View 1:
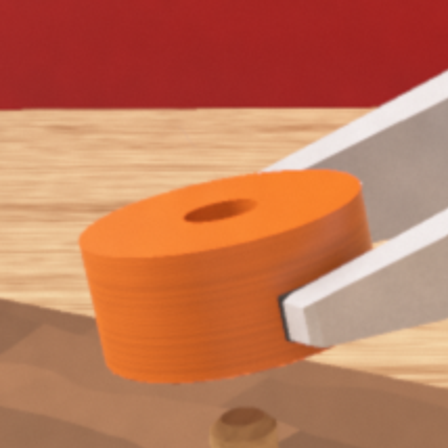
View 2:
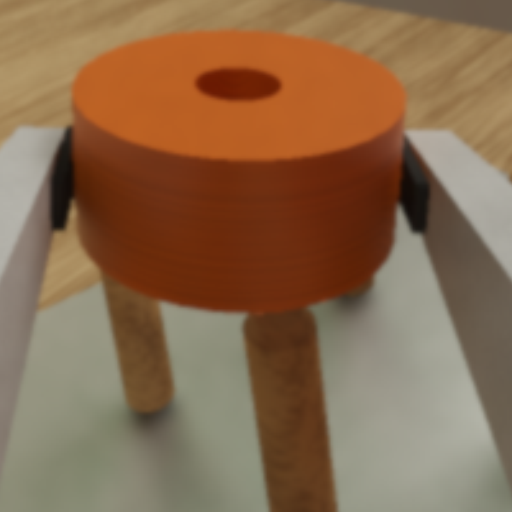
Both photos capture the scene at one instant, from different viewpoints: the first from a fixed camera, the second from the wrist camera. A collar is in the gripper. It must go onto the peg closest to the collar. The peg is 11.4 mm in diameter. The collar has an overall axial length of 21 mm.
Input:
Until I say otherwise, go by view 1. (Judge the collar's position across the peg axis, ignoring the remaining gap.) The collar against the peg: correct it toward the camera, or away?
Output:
away

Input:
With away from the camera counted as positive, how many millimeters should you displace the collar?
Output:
4.0 mm

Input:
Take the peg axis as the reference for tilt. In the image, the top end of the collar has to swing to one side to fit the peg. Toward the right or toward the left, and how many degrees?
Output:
Toward the right, 6°

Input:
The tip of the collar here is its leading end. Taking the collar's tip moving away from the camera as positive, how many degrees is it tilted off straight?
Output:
-6°

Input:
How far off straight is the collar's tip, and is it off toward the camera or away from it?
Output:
6°, toward the camera

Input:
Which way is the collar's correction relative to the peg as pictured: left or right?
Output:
Left

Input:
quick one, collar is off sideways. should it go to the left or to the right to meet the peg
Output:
to the left

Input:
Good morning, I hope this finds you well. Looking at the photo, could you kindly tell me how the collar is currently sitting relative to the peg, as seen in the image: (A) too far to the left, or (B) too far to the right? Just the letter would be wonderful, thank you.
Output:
B
